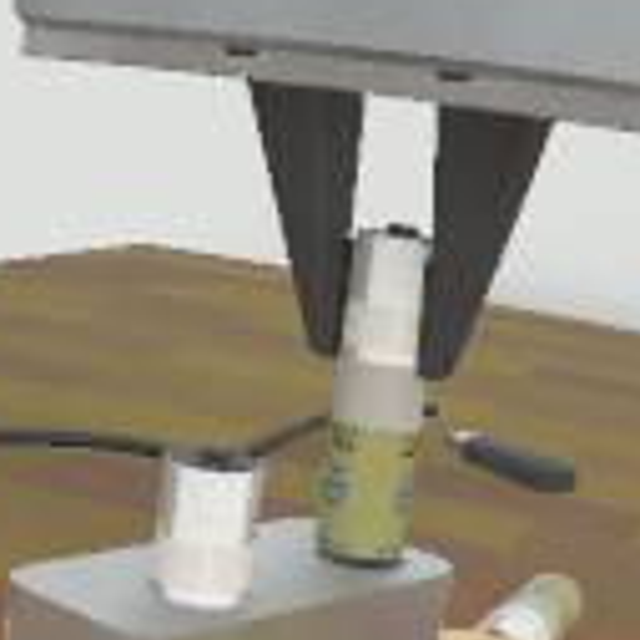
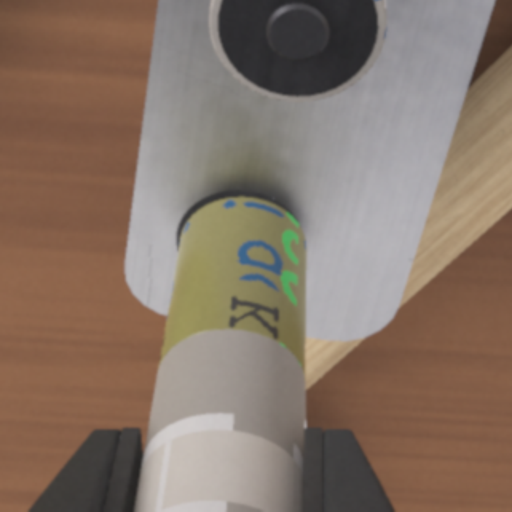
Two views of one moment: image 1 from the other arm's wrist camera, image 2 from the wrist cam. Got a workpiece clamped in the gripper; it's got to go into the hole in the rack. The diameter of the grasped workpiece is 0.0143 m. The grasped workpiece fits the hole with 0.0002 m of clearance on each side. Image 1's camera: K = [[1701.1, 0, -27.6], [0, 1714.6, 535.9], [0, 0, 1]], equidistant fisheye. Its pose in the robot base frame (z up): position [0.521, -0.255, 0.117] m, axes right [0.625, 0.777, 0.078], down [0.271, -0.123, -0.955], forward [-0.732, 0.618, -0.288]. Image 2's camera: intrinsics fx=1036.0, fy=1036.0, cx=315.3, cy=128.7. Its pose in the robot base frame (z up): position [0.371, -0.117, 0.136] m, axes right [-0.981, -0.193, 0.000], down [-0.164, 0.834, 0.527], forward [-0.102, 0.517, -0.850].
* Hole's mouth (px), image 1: (360, 556)
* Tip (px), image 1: (356, 547)
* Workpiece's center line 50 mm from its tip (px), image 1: (402, 233)
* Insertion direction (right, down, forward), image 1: [-0.08, 0.95, 0.29]
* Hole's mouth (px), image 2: (240, 242)
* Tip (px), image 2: (243, 245)
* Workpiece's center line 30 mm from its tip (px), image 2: (224, 463)
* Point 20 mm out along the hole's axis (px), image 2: (227, 368)
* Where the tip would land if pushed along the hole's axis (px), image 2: (244, 237)
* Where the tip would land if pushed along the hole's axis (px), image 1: (355, 556)
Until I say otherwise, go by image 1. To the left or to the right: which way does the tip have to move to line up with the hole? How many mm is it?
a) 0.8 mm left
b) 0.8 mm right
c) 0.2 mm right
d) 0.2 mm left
b
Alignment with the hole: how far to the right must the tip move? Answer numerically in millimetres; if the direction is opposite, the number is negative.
+0.8
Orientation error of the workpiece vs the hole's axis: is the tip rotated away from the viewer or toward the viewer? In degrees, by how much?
Toward, 2°
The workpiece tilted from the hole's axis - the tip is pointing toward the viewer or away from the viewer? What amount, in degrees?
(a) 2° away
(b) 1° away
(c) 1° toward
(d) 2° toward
d
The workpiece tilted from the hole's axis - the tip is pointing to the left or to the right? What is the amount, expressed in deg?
Left, 1°
